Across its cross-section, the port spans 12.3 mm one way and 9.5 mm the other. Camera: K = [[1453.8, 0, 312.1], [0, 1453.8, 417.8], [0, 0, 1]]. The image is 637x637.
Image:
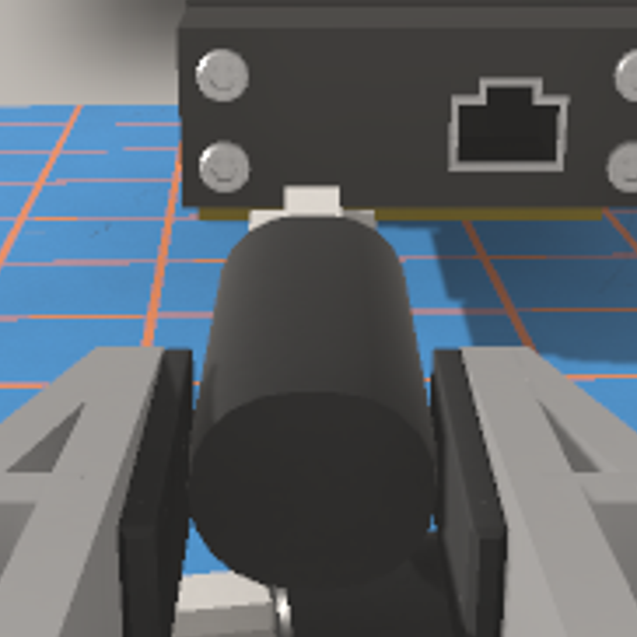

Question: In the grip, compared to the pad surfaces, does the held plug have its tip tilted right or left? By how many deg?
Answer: 0°
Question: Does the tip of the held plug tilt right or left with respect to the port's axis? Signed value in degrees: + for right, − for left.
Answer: 0
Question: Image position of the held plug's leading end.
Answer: (312, 243)
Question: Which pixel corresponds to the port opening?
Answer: (507, 134)
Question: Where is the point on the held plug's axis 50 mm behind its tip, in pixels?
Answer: (312, 468)
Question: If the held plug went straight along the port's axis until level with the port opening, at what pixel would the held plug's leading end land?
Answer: (312, 138)
